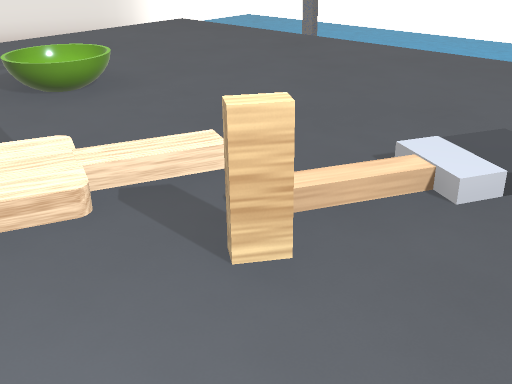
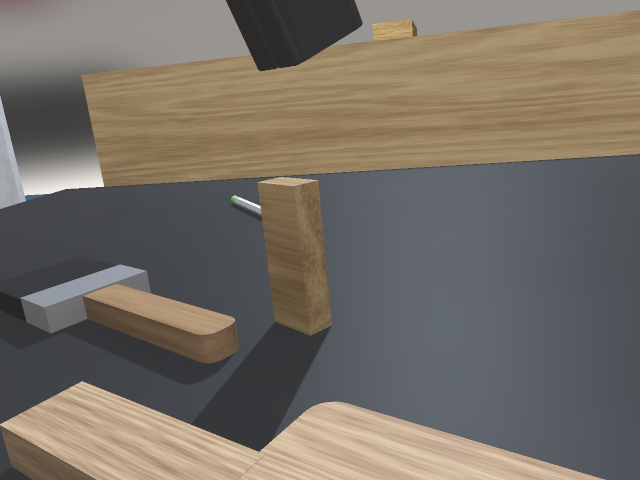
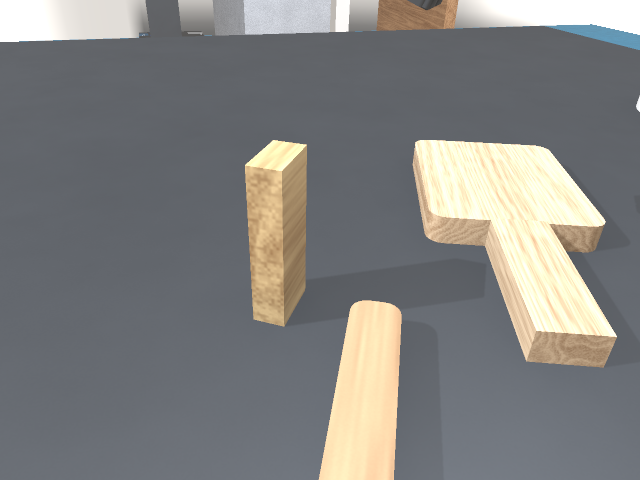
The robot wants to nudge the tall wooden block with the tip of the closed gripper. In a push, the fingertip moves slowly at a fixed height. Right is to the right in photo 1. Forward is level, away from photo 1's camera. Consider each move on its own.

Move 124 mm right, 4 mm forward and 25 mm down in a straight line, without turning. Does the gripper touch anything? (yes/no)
no

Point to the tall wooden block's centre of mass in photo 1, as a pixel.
[258, 180]

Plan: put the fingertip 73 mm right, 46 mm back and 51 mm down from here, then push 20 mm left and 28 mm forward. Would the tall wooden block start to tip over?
Yes

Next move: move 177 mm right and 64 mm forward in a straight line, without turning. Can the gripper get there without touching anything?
Yes.
